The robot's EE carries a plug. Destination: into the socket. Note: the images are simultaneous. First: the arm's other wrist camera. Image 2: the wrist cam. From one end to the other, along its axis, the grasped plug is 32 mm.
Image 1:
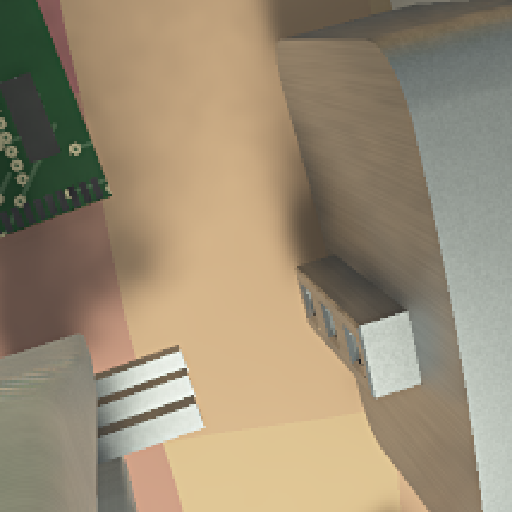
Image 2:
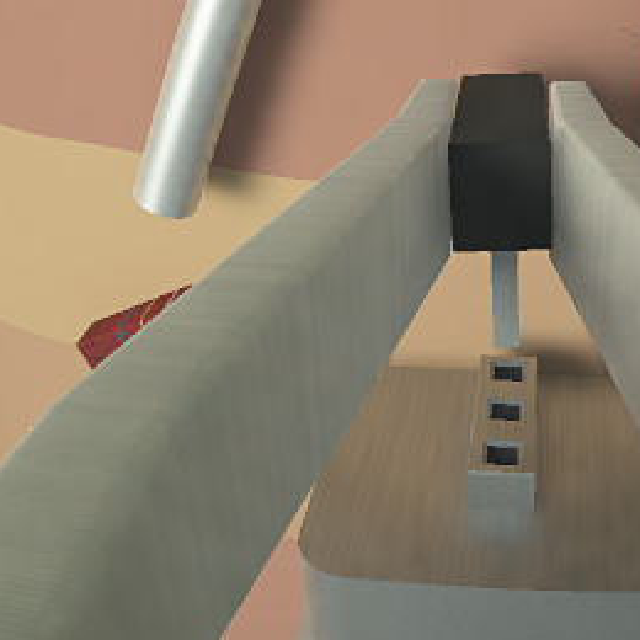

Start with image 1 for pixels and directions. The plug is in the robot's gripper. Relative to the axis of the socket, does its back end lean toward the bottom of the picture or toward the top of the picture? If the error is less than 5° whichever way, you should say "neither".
neither

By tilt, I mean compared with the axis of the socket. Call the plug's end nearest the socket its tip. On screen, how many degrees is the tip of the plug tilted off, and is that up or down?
2°, up

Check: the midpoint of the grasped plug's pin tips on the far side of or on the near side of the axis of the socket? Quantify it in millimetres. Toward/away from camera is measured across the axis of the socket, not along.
3.8 mm to the near side

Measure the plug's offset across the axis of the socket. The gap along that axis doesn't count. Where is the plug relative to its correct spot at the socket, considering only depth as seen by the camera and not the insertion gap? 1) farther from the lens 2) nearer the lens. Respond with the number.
2

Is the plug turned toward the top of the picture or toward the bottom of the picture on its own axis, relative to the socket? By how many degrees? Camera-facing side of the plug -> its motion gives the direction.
2° up

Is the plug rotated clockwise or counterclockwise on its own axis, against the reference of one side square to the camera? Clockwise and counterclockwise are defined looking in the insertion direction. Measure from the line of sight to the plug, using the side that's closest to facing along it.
Clockwise

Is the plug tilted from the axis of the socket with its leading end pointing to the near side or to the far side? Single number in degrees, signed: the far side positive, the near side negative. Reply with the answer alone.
-3

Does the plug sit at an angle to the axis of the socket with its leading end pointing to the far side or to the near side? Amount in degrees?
3° to the near side
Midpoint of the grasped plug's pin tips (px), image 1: [190, 382]
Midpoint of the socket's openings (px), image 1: [330, 326]
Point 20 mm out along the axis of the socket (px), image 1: [206, 365]
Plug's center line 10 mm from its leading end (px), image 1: [126, 404]
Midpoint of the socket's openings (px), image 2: [505, 409]
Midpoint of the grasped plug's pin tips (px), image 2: [507, 303]
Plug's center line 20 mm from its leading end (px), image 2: [503, 181]
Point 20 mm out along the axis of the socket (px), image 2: [508, 307]
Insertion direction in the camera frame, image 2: [-0.01, 0.94, 0.34]
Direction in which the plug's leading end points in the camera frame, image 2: [0.04, 0.95, 0.30]
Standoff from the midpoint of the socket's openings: 23.2 mm
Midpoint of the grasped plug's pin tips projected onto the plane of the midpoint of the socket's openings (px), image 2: [503, 423]
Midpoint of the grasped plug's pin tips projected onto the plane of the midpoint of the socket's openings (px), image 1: [338, 335]

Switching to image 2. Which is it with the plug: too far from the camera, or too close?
Too close to the camera, 4.1 mm.

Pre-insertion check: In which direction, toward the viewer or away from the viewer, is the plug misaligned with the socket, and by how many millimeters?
Toward the viewer, 4.1 mm
